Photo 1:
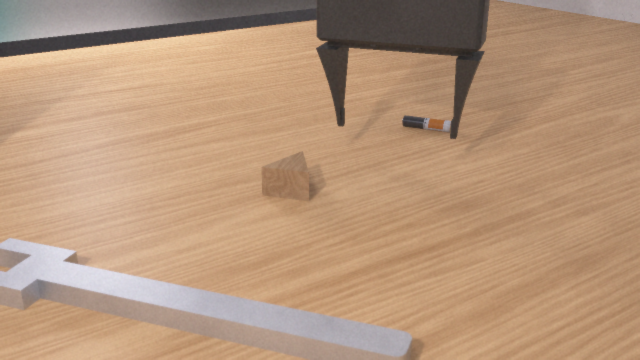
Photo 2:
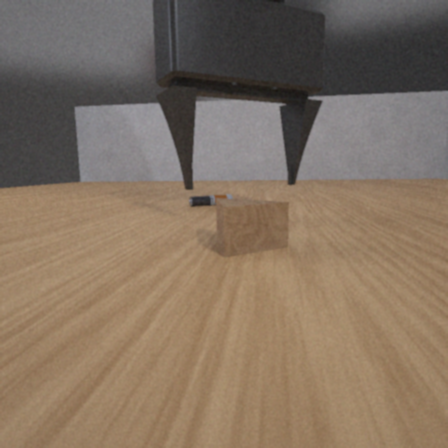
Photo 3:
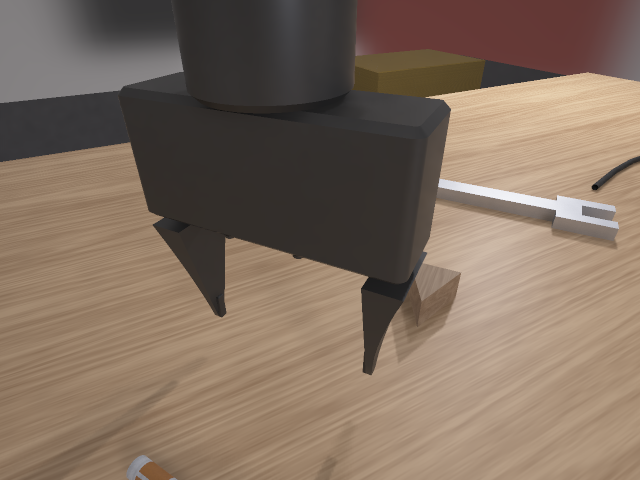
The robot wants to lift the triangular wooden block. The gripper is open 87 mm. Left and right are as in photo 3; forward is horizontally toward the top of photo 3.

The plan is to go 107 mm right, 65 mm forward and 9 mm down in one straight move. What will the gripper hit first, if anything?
Nothing
